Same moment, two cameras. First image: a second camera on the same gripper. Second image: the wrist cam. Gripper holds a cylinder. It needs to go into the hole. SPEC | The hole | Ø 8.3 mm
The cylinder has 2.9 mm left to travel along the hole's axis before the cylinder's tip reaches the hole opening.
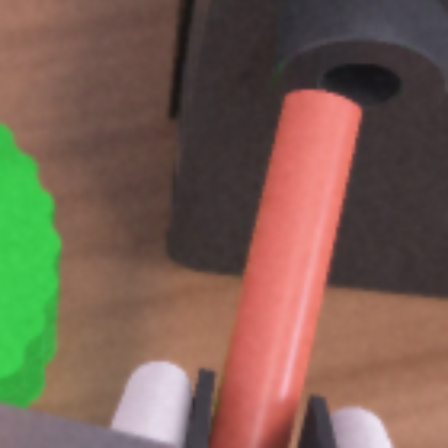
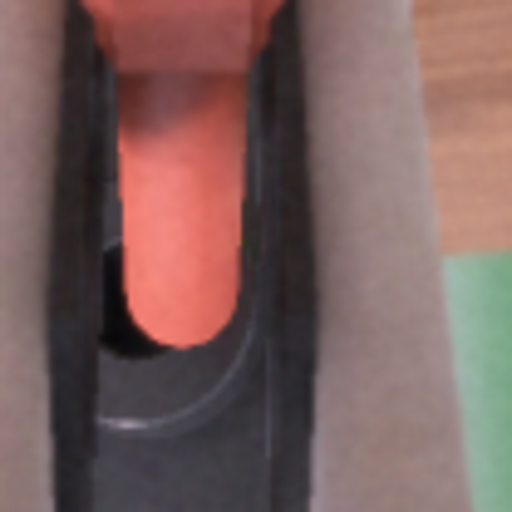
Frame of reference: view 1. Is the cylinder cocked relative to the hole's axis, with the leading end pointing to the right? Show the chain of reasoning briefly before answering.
Leading end at (322, 107)
30 mm back along its center line: (261, 383)
If it were straight, that would be at (310, 375)
The difference has a component of 49.9 px to the left
At about 10.38 px/mm, that's 49.9 / 10.38 = 4.8 mm
Its back end leans asin(4.8 / 30) = 9° that way, so its leading end points to the right
Final answer: Yes
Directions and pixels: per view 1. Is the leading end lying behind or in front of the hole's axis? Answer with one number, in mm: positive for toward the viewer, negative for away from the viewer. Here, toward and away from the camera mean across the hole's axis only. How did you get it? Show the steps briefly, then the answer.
View 1: leading end at (322, 107), hole at (360, 87)
View 2: leading end at (182, 290), hole at (136, 296)
Let g be the gap along the axis, d the offset away from view 1's camera, and s the offset to the right in view 1
s ≈ -3.8 mm
In view 1 it looks 2.0 mm out along the axis: 0.84 g + 0.54 d + 0.01 s = 2.0
In view 2 it looks -2.1 mm out along the axis: 0.21 g + 0.79 d + 0.57 s = -2.1
Solving: g = 2.9 mm, d = -0.7 mm
Final answer: +0.7
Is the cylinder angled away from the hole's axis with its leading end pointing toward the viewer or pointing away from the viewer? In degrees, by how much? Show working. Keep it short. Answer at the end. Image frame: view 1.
If it were straight, the cylinder would be seen about 58° from end-on
It's seen about 68° from end-on
Its back end leans 68 - 58 = 10° away from the viewer, so its leading end points toward the viewer
Final answer: 10 degrees toward
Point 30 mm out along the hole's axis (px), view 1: (350, 351)
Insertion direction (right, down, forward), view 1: [0.10, -0.90, 0.42]
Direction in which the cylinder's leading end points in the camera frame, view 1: [0.24, -0.94, 0.24]
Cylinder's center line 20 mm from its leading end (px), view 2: (182, 183)
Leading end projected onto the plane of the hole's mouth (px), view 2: (187, 296)
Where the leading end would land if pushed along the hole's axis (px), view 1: (323, 83)
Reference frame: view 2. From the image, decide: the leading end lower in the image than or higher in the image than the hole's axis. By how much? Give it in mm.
0.1 mm lower
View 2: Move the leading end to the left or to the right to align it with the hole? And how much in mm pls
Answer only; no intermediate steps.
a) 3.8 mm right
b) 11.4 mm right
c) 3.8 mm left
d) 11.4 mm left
c
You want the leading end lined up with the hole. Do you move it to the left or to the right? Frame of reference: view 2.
Left
